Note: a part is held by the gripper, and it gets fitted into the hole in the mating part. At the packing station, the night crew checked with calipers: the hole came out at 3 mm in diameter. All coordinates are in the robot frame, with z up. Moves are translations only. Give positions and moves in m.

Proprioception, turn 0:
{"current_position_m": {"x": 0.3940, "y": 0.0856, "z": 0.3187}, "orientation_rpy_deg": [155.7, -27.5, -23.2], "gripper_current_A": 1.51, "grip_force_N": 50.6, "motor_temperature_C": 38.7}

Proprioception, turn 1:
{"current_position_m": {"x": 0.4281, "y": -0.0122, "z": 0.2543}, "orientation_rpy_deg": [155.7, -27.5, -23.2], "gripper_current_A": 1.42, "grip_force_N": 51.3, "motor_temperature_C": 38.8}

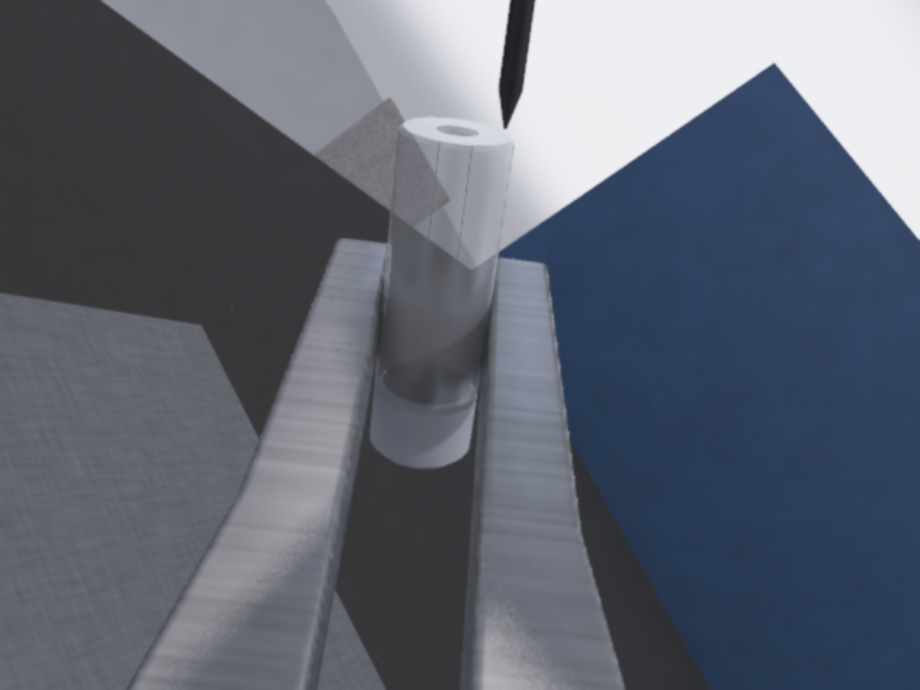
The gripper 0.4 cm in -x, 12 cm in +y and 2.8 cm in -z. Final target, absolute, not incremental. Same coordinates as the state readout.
{"x": 0.4241, "y": 0.1078, "z": 0.2263}
